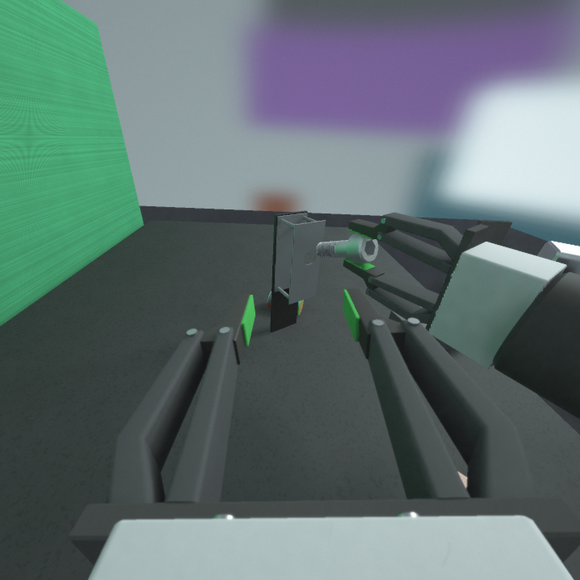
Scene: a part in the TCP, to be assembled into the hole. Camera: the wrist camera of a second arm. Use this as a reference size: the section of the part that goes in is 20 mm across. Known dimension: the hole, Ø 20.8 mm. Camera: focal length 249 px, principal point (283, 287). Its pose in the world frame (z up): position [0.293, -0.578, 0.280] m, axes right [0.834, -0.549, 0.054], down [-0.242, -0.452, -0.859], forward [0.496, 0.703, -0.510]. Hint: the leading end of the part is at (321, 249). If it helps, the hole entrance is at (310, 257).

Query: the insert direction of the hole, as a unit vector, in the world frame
[0.00, 1.00, 0.00]
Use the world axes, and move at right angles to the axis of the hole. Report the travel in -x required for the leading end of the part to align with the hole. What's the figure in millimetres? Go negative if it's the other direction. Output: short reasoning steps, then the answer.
Move down in the image ≈ 15.4 mm, along [-0.52, 0.00, -0.85]
Move away from the camera ≈ 5.5 mm, along [0.85, 0.00, -0.52]
x: 15.4 × -0.52 + 5.5 × 0.85 = -3.3 mm
Answer: 3.3
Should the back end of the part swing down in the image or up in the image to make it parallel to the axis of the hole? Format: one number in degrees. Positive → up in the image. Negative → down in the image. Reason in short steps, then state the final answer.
Tip at (321, 249)
50 mm back along its center line: (353, 248)
If it were straight, that would be at (351, 265)
The difference has a component of 15.5 px up in the image
At about 0.94 px/mm, that's 15.5 / 0.94 = 16.5 mm
Its back end leans asin(16.5 / 50) = 19° that way, so its tip points down in the image
Answer: -19
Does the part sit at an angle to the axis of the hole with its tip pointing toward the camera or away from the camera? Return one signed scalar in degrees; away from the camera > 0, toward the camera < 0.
10
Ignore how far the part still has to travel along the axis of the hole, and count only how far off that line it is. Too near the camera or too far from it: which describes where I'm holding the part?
Too near the camera.
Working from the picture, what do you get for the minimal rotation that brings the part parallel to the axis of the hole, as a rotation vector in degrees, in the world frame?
[21, 0, -2]
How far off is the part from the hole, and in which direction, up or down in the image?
15.4 mm up
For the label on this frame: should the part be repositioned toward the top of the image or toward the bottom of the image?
Bottom
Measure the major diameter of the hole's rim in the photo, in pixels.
16 px
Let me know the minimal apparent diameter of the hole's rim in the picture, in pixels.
11 px
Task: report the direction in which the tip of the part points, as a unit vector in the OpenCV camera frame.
[-0.56, -0.10, 0.82]
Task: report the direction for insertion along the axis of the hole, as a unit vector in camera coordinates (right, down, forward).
[-0.55, -0.45, 0.70]
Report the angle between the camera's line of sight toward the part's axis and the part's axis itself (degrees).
43°
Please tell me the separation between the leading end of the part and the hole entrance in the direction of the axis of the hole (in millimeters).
16.0 mm
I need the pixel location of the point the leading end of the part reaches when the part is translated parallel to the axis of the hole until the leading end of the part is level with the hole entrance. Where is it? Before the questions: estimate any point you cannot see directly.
(313, 245)
